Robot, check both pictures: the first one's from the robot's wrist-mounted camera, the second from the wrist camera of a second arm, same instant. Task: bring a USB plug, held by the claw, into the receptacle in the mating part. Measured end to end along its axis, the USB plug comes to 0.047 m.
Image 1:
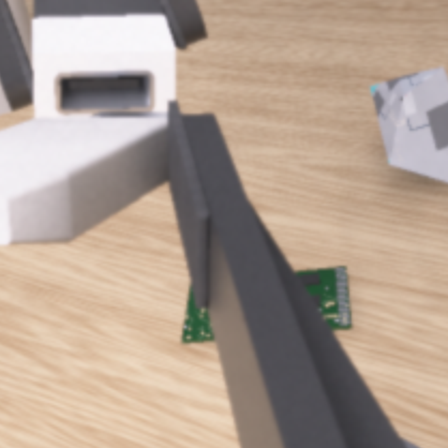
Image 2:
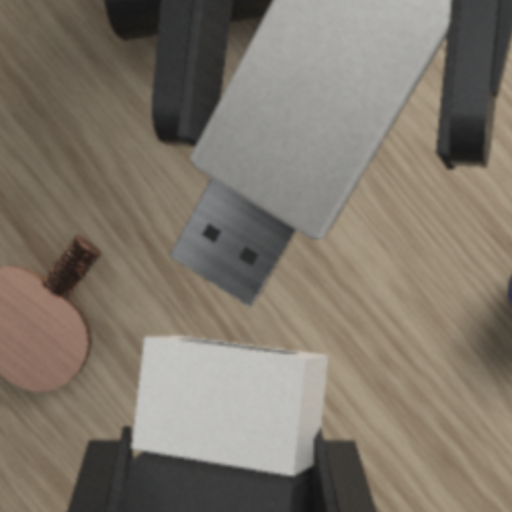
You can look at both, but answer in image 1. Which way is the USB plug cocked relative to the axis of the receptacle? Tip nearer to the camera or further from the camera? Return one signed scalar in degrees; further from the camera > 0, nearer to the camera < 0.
20
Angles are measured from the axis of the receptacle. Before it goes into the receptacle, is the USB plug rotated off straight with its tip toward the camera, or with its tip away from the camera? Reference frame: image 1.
It's rotated with its tip away from the camera.
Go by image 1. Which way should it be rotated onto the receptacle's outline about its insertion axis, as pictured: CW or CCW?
CW
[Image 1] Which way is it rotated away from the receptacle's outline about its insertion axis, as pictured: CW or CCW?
CCW
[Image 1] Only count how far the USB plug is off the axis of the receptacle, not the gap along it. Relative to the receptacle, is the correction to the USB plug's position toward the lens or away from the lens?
Toward the lens
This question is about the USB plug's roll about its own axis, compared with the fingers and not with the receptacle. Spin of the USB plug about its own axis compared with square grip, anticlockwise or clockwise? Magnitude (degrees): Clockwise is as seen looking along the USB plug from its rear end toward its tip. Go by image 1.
Anticlockwise, 3 degrees
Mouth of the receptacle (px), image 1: (104, 92)
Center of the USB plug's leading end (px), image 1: (143, 128)
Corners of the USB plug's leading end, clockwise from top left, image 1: (100, 110), (184, 111), (187, 146), (103, 144)
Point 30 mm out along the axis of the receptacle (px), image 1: (121, 208)
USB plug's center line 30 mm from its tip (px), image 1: (37, 178)
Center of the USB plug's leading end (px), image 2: (213, 277)
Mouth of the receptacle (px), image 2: (238, 346)
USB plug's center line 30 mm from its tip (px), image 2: (332, 67)
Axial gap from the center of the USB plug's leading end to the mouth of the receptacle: 7.9 mm
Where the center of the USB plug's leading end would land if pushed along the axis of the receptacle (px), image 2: (206, 341)
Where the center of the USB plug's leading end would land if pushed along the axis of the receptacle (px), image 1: (137, 101)
